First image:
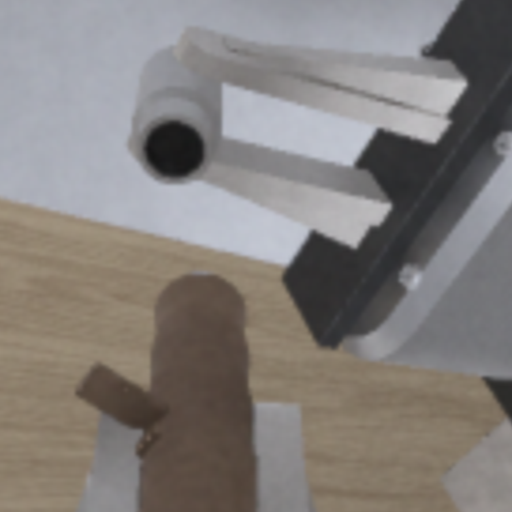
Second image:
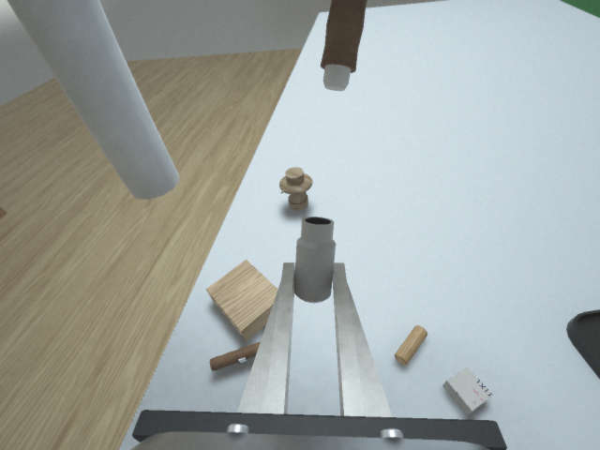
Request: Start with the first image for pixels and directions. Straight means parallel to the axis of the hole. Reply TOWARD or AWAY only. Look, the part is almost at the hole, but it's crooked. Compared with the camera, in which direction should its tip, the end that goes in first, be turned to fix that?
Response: TOWARD
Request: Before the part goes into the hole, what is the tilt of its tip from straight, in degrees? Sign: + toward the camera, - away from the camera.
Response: -5°
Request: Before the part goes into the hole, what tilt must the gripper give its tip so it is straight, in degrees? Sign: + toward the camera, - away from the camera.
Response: +5°
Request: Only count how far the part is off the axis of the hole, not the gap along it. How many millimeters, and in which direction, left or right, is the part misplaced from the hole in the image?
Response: 5.1 mm, right
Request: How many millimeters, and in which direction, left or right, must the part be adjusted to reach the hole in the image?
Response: 5.1 mm, left
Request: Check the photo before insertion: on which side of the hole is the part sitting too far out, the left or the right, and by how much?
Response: The right, 5.1 mm
